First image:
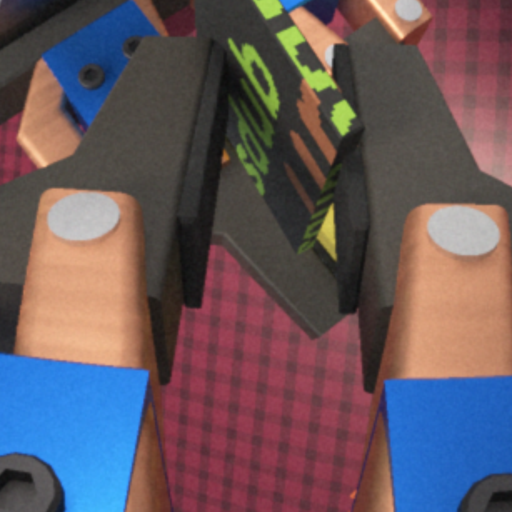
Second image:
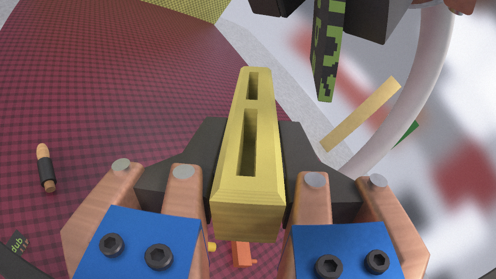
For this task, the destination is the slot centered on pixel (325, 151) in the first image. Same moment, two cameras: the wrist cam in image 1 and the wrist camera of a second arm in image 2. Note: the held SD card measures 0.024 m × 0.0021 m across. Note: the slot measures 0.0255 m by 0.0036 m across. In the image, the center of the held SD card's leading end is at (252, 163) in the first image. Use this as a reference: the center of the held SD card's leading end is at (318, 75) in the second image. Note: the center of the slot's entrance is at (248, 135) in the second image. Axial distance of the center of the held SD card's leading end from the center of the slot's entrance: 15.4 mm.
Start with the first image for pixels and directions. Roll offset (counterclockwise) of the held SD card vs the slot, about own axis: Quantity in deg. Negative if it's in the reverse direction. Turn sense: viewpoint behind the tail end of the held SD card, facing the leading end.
-9
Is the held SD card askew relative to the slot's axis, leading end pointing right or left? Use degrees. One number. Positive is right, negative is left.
-2
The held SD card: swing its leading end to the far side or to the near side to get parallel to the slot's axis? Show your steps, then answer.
Leading end at (252, 163)
30 mm back along its center line: (269, 21)
If it were straight, that would be at (255, 29)
The difference has a component of 9.7 px to the far side
At about 10.74 px/mm, that's 9.7 / 10.74 = 0.9 mm
Its tail end leans asin(0.9 / 30) = 2° that way, so its leading end points to the near side
So: Far side
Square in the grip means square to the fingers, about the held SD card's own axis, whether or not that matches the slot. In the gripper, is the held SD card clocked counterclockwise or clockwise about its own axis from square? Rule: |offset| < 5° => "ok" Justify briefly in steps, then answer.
Across its leading end, its midline runs from (244, 167) to (260, 160)
Square in the fingers, that would run from (243, 163) to (261, 164)
So it's rolled about 32° counterclockwise
So: Counterclockwise
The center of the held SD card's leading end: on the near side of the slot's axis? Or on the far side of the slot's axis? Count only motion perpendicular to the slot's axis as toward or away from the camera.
Near side
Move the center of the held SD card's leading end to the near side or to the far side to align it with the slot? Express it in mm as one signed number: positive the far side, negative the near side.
9.4
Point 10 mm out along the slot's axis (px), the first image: (333, 122)
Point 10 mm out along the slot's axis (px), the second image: (250, 95)
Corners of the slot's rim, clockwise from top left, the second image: (244, 108), (257, 108), (255, 176), (235, 175)
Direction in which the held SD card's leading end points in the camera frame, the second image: [0.01, 0.81, 0.59]
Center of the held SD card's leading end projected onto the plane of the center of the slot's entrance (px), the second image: (305, 139)
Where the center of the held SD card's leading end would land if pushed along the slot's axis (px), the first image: (252, 203)
